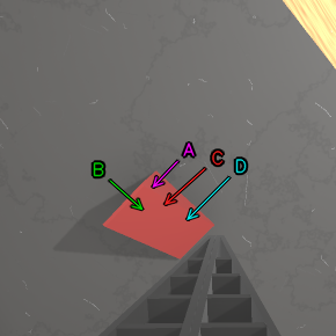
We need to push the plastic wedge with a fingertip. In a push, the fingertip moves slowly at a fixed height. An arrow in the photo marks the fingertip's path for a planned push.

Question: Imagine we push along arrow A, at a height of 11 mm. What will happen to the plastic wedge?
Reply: It slides, and turns counterclockwise by about 20° (seen from above).
